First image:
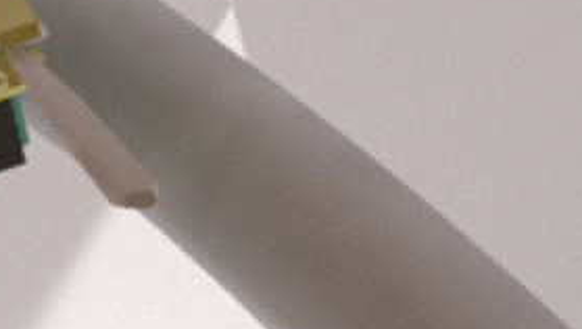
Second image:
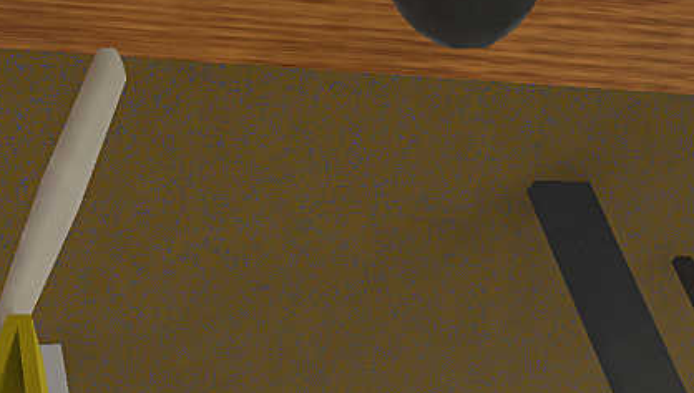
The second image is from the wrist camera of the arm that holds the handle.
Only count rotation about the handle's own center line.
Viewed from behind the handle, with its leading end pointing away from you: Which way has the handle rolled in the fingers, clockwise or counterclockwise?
Counterclockwise
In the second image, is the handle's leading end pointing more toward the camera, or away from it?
Away
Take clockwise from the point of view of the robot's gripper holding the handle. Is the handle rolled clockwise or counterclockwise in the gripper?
Counterclockwise
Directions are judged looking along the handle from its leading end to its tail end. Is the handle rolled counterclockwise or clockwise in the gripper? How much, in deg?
16.9° clockwise
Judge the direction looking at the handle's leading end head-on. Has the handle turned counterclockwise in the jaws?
No
